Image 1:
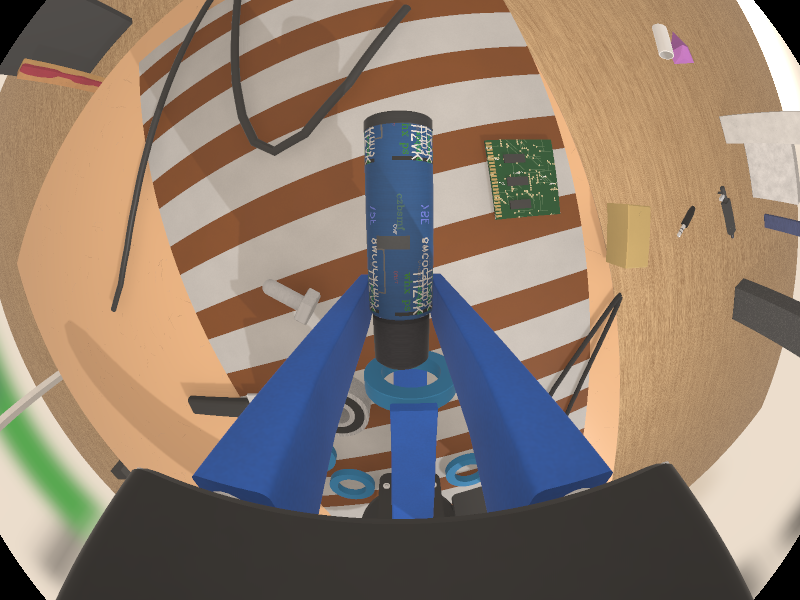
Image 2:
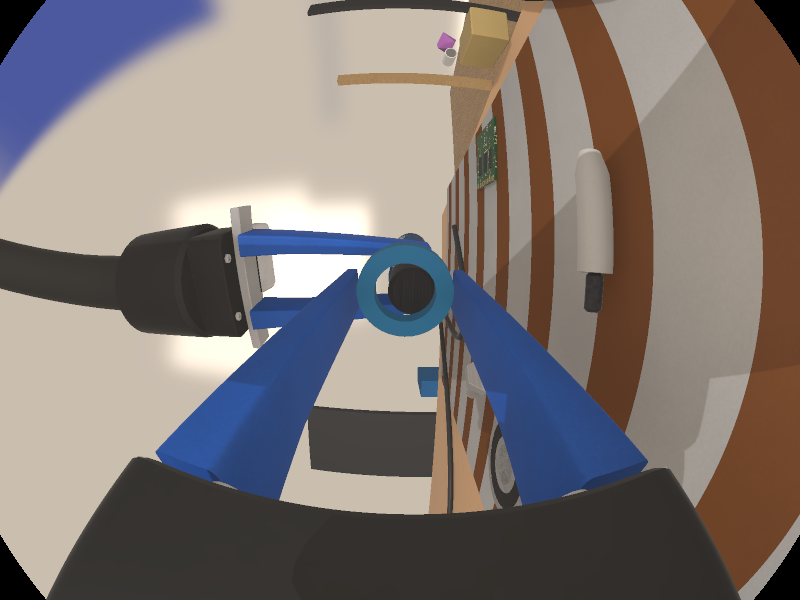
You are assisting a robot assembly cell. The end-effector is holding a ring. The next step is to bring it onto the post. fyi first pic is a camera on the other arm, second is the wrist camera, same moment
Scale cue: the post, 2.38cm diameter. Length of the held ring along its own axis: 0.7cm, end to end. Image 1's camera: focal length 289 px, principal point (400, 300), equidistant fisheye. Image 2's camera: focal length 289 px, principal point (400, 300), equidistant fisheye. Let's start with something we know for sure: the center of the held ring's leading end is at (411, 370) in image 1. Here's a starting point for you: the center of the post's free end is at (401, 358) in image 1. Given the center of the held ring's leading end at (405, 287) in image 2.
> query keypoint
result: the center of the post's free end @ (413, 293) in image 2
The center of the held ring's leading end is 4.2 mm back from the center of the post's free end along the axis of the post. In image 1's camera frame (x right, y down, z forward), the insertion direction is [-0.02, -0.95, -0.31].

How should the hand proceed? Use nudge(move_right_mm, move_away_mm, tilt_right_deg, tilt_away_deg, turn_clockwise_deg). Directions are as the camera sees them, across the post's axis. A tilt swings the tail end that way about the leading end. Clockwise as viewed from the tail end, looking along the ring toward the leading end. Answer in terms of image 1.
nudge(-4.0, 3.6, 0, 0, 0)
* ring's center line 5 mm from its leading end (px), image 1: (411, 379)
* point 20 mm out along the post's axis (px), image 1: (402, 394)
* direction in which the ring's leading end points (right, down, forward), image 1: [-0.02, -0.95, -0.31]
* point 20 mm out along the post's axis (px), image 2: (413, 310)
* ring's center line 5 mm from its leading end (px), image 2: (405, 291)
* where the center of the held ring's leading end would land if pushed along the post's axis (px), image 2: (405, 284)
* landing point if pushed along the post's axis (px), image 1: (411, 362)
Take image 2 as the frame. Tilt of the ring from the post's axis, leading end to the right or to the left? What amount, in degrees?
0.0°
